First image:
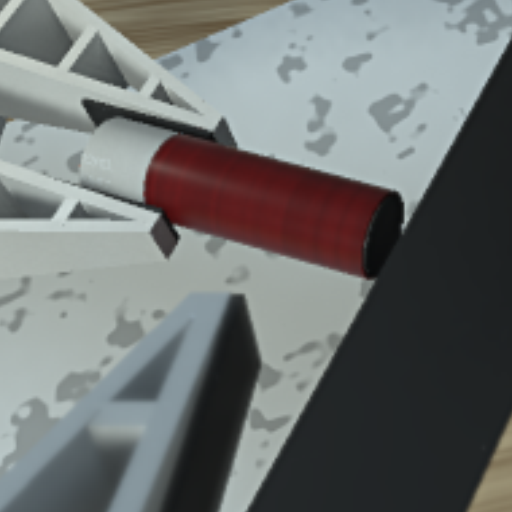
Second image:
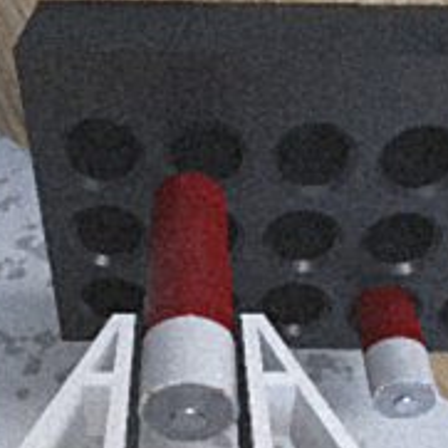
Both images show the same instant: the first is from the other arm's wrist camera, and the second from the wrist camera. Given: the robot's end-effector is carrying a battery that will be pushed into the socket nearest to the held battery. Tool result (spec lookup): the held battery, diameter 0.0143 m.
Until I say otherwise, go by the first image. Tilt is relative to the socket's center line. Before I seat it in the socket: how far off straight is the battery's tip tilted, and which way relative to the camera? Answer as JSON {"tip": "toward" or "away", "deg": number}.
{"tip": "away", "deg": 1.7}
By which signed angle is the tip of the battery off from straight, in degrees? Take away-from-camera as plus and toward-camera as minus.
+1.7°
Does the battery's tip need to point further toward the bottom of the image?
Yes
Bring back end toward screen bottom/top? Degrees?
Toward screen top, 1.9°
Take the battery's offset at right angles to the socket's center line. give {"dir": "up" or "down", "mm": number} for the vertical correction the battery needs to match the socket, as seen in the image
{"dir": "down", "mm": 3}
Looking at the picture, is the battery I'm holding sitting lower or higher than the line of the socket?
higher
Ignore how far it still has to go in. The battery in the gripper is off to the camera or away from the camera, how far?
Away from the camera, 2 mm.
